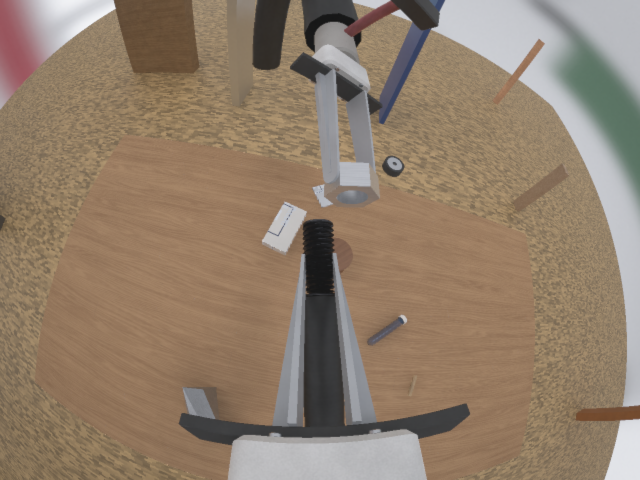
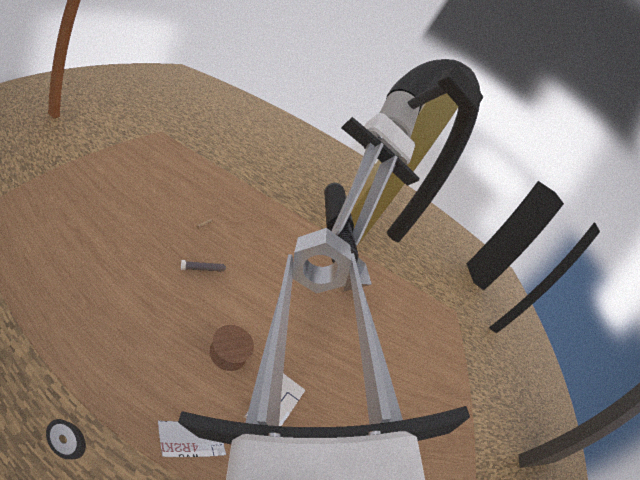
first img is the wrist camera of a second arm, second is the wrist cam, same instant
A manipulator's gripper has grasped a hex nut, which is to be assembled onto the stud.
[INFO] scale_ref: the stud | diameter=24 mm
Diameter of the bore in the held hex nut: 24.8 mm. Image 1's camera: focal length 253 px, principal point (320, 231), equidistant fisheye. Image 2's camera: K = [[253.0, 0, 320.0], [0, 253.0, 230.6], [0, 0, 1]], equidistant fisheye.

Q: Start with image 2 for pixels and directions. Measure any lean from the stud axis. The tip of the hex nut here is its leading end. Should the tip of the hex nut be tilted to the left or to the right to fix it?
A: The tip should be tilted to the left.

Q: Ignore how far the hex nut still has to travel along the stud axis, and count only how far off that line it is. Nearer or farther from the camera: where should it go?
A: farther

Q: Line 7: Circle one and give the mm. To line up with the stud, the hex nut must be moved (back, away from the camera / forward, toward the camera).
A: Back, away from the camera, 21 mm

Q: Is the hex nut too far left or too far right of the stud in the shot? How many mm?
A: Left, 18 mm

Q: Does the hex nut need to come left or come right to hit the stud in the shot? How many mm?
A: Right, 18 mm
